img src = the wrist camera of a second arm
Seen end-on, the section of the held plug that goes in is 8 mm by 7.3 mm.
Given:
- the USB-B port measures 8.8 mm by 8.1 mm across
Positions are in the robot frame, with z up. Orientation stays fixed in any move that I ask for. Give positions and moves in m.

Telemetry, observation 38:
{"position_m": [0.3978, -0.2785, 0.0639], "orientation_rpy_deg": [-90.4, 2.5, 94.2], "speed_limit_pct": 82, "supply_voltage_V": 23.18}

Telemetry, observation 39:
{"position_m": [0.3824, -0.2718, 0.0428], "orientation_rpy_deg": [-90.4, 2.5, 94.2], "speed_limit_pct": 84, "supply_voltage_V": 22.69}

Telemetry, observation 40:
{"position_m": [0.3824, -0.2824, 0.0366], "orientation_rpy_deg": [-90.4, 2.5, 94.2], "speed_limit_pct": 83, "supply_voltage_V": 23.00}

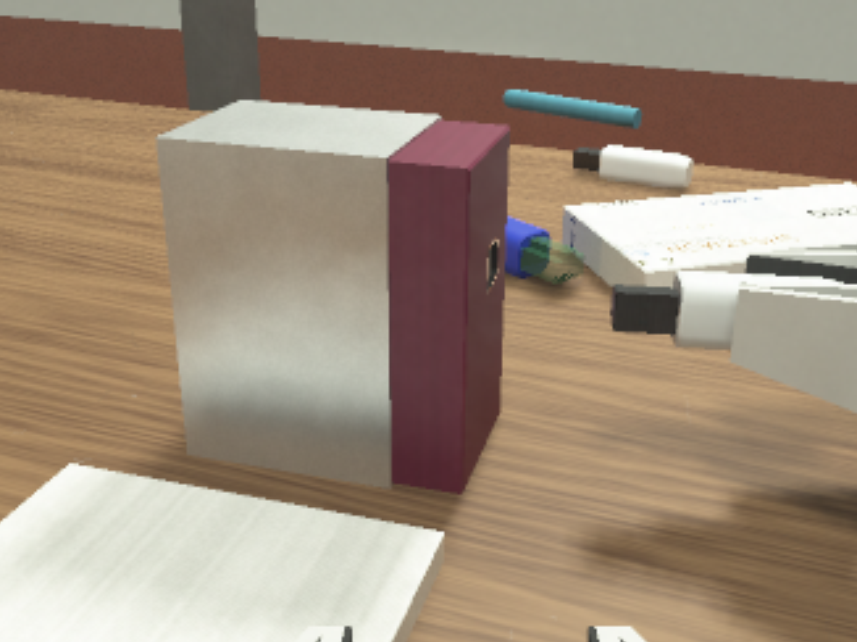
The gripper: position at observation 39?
[0.3824, -0.2718, 0.0428]
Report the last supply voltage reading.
23.00 V
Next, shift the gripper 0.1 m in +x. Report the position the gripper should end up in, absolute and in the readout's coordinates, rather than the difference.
[0.4824, -0.2824, 0.0366]
